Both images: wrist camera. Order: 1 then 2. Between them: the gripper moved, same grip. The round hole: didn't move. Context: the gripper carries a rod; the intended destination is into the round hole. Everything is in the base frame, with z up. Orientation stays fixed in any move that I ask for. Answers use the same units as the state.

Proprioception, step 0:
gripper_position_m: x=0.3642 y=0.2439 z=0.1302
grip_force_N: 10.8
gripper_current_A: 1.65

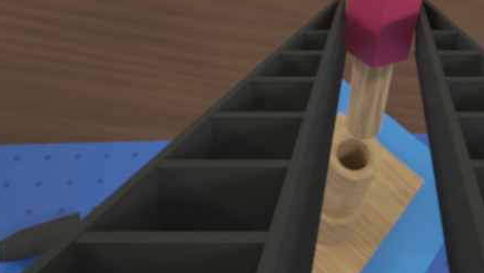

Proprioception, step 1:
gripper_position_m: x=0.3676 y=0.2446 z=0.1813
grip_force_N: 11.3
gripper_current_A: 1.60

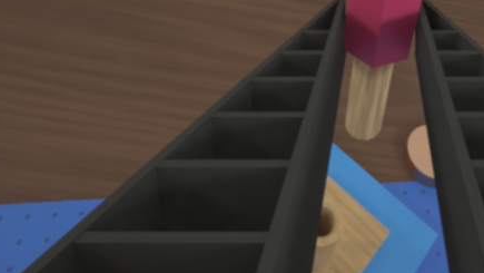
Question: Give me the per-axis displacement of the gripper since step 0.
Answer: x=0.0034 y=0.0007 z=0.0511
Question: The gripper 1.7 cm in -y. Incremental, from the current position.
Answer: x=0.0000 y=-0.0170 z=0.0000
